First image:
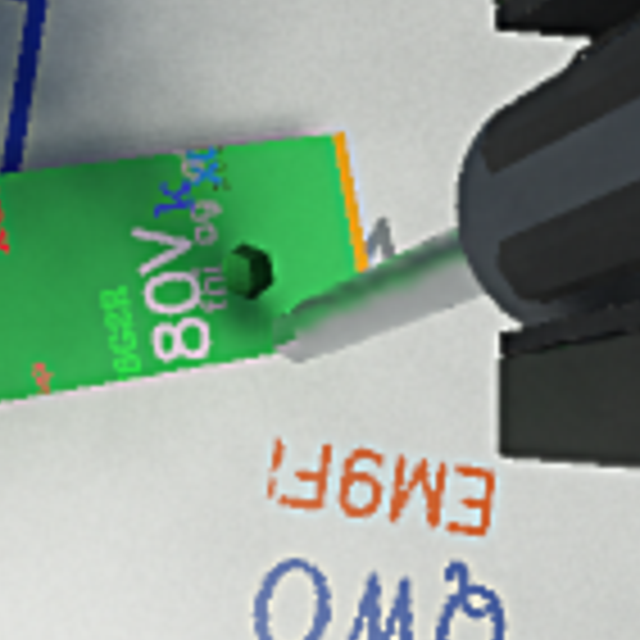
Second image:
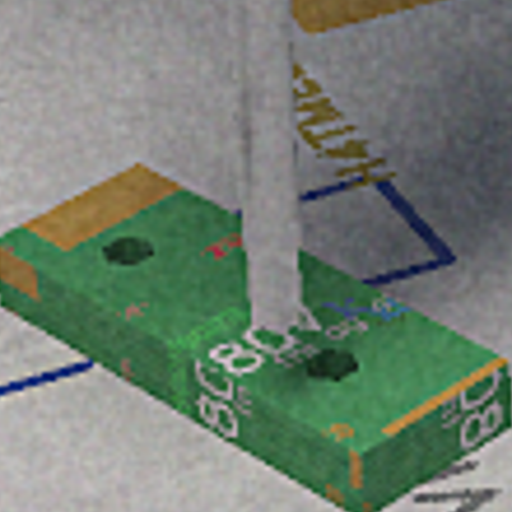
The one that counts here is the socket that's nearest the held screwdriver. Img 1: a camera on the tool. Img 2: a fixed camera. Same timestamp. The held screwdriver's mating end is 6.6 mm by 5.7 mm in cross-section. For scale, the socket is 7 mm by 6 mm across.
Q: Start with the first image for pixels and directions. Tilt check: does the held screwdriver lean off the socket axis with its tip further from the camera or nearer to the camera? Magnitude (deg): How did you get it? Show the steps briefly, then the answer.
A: If it were straight, the held screwdriver would be seen about 20° from end-on
It's seen about 18° from end-on
Its tail end leans 20 - 18 = 2° nearer to the camera, so its tip points further from the camera
=> further, 2°
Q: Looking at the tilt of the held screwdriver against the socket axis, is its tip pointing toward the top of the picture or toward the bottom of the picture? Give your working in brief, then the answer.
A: Tip at [295, 335]
50 mm back along its center line: [451, 268]
If it were straight, that would be at [483, 302]
The difference has a component of 40.6 px toward the top of the picture
At about 11.19 px/mm, that's 40.6 / 11.19 = 3.6 mm
Its tail end leans asin(3.6 / 50) = 4° that way, so its tip points toward the bottom of the picture
=> down
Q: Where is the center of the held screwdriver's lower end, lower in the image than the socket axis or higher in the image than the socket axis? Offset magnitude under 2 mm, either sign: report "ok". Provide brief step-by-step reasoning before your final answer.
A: Tip at [295, 335], socket at [248, 271]
Gap along the axis ≈ 10.9 mm
Pushed straight in, it lands at [264, 341]
Its miss has a component of 71.8 px toward the bottom of the picture
Scale that way ≈ 8.52 px/mm
Offset = 71.8 / 8.52 = 8.4 mm
=> lower
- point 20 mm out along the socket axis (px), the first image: [306, 255]
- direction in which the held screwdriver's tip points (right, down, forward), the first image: [-0.40, 0.05, 0.92]
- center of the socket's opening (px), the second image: [331, 364]
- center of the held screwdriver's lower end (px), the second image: [276, 320]
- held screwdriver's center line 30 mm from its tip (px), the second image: [264, 84]
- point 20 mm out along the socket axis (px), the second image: [322, 222]
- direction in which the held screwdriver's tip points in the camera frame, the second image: [0.03, 0.86, 0.51]
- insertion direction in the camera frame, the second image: [0.04, 0.81, 0.58]
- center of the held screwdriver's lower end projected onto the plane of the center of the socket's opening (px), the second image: [281, 397]
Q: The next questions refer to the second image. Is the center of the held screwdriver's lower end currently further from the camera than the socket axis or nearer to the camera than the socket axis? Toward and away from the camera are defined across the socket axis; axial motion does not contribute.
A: nearer
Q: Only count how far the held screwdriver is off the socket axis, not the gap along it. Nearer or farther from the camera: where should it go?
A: farther
